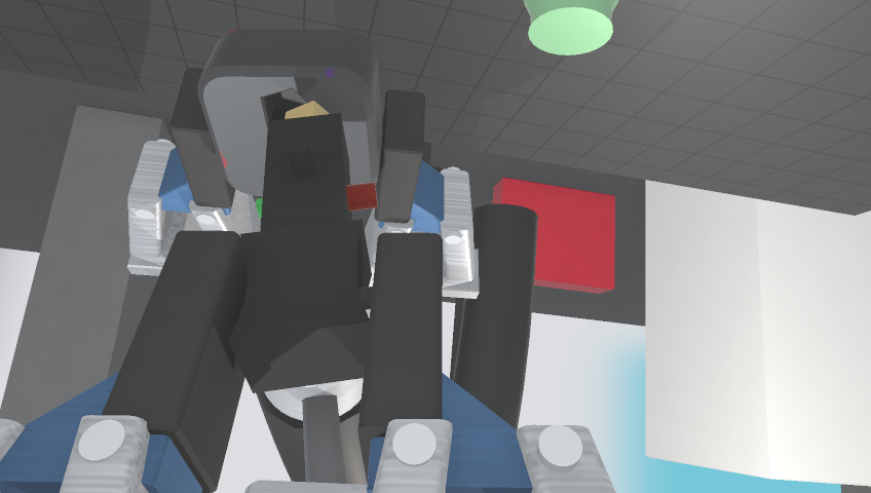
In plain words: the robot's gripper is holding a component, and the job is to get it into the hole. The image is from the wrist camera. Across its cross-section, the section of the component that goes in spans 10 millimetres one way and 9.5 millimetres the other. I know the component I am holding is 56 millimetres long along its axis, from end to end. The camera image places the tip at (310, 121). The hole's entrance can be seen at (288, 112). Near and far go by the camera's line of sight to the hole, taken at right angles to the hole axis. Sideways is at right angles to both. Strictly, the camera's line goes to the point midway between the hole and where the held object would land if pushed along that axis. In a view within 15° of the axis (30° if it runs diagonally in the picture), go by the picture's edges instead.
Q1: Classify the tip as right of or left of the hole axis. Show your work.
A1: Tip at (310, 121), hole at (288, 112)
Gap along the axis ≈ 2.7 mm
Pushed straight in, it lands at (312, 113)
Its miss has a component of 23.8 px right
Scale that way ≈ 5.13 px/mm
Offset = 23.8 / 5.13 = 4.6 mm
Final answer: Right
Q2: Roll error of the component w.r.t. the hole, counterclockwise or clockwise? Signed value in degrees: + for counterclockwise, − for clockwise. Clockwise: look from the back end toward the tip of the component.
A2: 3
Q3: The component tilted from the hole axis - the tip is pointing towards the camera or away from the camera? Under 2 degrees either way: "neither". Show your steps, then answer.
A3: Tip at (310, 121)
50 mm back along its center line: (309, 323)
If it were straight, that would be at (258, 327)
The difference has a component of 12.5 px towards the camera
At about 4.1 px/mm, that's 12.5 / 4.1 = 3.0 mm
Its back end leans asin(3.0 / 50) = 3° that way, so its tip points away from the camera
Final answer: Away
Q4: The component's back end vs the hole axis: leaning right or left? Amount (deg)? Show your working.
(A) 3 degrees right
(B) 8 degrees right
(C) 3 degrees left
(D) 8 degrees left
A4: Tip at (310, 121)
50 mm back along its center line: (309, 323)
If it were straight, that would be at (258, 327)
The difference has a component of 46.8 px right
At about 7.12 px/mm, that's 46.8 / 7.12 = 6.6 mm
Its back end leans asin(6.6 / 50) = 8° that way, so its tip points left
Final answer: B
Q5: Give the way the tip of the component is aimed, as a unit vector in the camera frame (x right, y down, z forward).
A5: [-0.13, -0.71, 0.70]
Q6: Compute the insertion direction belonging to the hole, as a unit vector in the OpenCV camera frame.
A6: [0.01, -0.72, 0.70]
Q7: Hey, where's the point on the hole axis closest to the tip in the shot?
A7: (285, 120)
